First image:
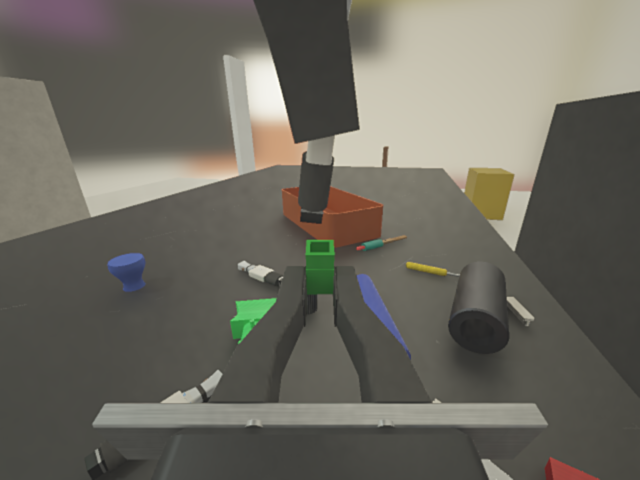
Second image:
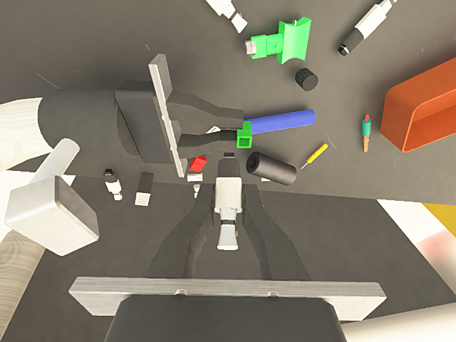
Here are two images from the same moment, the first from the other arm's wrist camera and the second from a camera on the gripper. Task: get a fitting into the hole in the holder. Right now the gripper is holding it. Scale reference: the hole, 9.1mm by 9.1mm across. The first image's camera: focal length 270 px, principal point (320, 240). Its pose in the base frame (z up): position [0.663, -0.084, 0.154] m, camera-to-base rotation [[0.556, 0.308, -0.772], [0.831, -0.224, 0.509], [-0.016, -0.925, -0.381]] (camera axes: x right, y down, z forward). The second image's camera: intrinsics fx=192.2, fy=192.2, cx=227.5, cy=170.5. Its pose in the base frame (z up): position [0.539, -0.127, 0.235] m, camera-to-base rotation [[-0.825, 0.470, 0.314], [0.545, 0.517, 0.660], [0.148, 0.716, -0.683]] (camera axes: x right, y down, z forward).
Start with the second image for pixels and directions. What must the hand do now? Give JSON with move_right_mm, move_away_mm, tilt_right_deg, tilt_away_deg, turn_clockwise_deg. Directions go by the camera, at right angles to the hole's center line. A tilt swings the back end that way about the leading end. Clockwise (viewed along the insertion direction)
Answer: {"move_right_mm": 12.8, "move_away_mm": 4.3, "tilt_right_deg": 0, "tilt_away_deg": -7, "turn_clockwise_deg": 1}
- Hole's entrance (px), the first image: (320, 247)
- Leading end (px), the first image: (310, 218)
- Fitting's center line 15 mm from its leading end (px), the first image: (315, 180)
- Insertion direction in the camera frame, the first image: [0.00, 0.85, 0.53]
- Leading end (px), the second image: (229, 155)
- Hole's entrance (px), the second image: (244, 142)
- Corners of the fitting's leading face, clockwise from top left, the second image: (223, 152), (234, 152), (234, 159), (224, 158)
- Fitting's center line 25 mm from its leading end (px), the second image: (228, 182)
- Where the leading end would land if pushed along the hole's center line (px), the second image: (229, 138)
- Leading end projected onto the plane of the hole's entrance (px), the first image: (311, 264)
